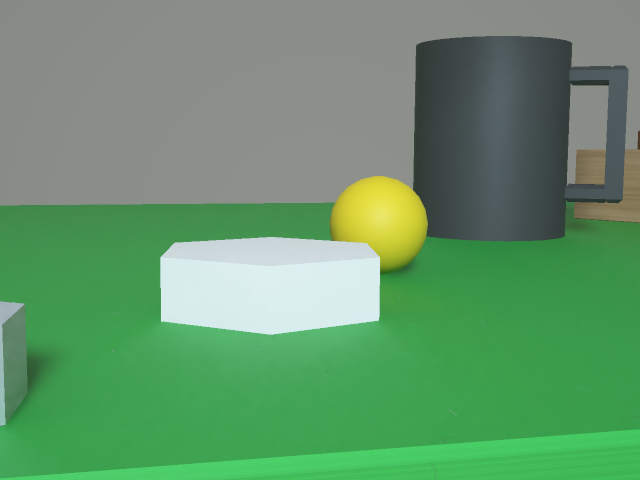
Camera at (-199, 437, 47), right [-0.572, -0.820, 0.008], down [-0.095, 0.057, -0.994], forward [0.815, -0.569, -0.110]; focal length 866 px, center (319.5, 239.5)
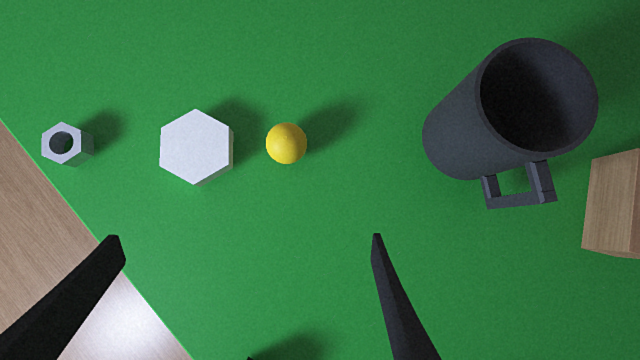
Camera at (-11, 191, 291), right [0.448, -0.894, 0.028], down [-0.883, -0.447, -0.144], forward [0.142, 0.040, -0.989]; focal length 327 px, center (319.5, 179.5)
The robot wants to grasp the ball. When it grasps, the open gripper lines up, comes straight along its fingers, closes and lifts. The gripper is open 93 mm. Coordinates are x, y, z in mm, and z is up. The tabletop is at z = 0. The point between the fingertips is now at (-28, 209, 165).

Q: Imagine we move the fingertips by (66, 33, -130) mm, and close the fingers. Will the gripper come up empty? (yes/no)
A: yes

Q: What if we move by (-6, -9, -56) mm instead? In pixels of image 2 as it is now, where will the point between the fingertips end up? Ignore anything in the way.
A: (276, 259)

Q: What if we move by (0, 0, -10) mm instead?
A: (253, 245)

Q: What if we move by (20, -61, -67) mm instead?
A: (380, 256)

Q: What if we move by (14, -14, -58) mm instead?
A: (303, 229)

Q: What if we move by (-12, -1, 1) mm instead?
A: (236, 277)

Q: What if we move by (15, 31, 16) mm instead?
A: (177, 167)

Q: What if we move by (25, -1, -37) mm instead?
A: (288, 197)

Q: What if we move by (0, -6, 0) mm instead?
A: (262, 254)
